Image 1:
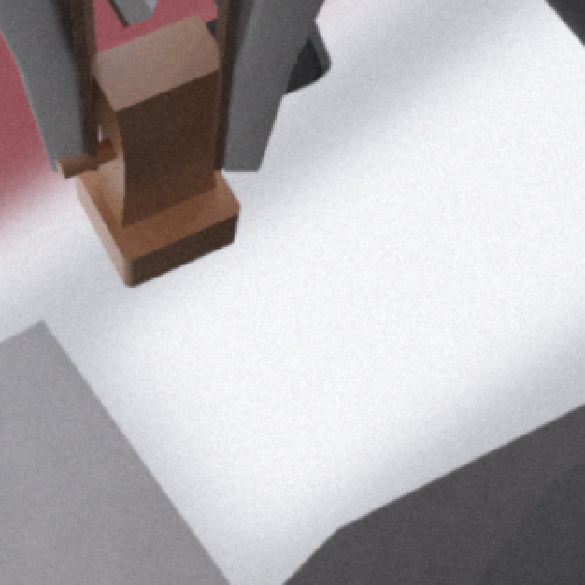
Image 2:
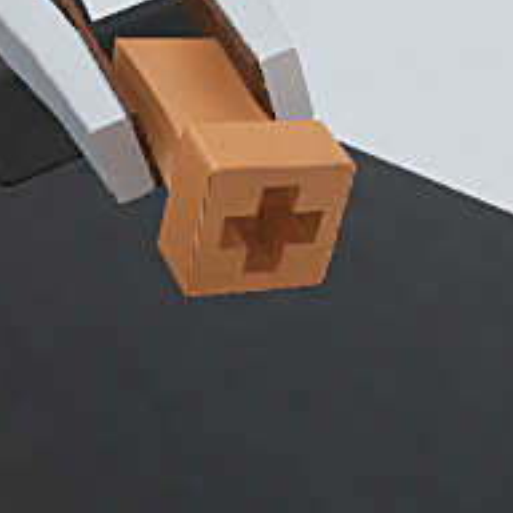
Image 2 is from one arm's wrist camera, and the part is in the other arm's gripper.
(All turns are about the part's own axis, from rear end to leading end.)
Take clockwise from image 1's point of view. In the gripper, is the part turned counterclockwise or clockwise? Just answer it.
Counterclockwise
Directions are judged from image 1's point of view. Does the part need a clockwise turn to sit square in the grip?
Yes
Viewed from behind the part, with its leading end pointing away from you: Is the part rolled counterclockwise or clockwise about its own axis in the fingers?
Counterclockwise
